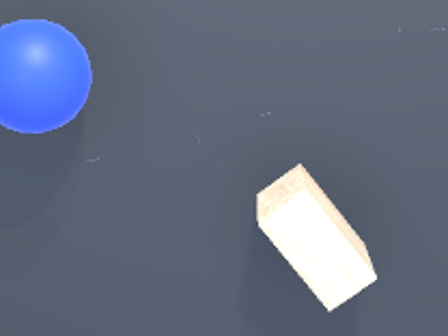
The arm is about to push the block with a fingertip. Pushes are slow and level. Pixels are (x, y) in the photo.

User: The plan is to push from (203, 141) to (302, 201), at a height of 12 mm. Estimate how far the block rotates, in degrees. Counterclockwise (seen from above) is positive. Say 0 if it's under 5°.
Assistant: -21
